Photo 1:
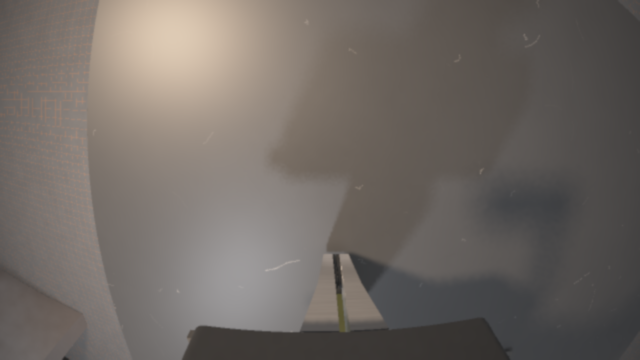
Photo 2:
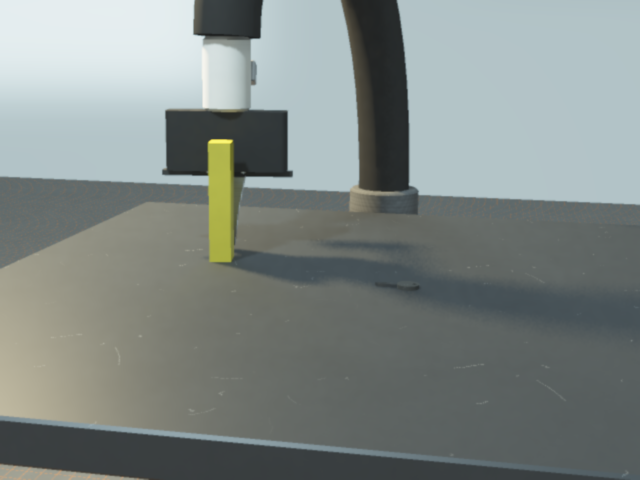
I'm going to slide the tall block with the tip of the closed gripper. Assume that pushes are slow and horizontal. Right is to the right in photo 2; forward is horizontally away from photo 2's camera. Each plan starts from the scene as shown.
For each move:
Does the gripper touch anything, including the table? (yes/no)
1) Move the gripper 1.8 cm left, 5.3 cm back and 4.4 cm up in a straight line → yes
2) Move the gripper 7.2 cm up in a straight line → no
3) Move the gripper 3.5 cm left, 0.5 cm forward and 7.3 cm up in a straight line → no
